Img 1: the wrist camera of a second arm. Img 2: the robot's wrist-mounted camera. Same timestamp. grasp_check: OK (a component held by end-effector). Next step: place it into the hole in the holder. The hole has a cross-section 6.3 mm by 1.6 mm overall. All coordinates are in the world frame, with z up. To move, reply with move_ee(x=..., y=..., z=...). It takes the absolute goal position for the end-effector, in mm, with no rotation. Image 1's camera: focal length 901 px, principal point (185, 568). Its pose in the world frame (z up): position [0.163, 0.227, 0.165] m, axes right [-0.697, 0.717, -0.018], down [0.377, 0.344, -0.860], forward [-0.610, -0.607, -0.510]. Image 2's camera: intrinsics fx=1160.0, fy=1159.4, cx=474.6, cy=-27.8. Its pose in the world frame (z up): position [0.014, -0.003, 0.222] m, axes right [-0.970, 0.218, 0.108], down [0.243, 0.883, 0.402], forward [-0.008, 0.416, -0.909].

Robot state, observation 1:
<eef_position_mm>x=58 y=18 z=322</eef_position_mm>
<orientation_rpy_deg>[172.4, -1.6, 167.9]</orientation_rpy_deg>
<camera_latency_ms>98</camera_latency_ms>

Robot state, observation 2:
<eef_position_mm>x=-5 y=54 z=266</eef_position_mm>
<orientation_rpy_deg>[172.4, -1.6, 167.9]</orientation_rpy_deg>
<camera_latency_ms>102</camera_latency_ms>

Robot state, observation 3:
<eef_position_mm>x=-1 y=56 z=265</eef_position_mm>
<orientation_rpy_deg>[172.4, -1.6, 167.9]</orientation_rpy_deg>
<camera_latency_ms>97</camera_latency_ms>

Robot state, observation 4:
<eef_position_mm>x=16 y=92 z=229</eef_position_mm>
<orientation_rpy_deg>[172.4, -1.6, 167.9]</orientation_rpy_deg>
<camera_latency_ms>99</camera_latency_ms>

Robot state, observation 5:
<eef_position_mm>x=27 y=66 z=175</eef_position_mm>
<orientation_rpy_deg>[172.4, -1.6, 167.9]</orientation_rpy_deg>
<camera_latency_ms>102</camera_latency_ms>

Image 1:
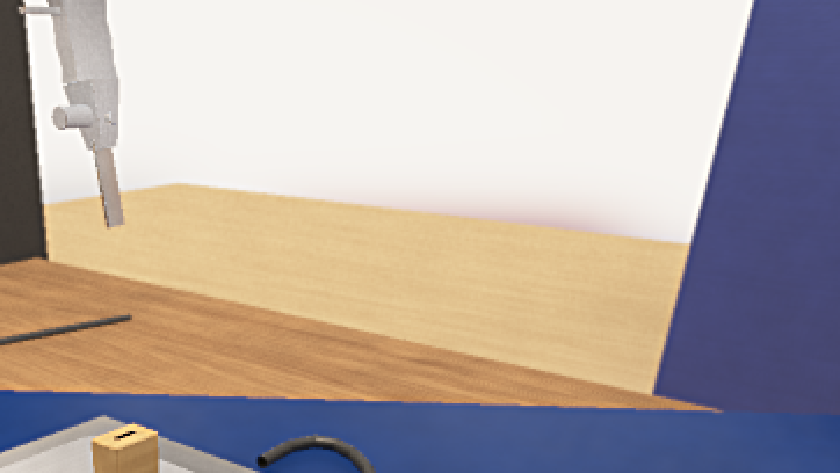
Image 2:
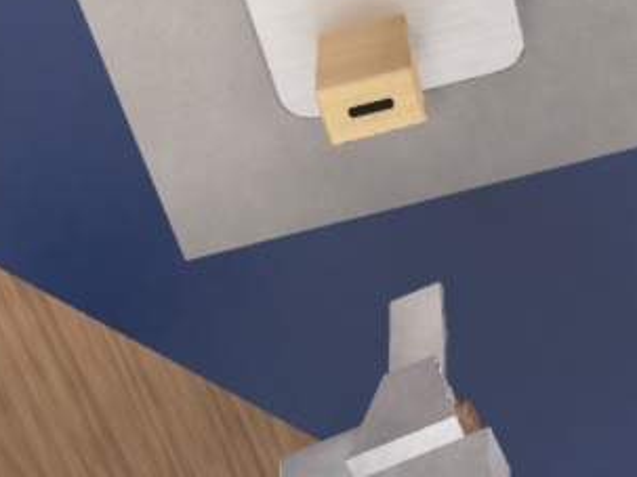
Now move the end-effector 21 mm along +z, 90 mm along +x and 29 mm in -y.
move_ee(x=117, y=37, z=196)
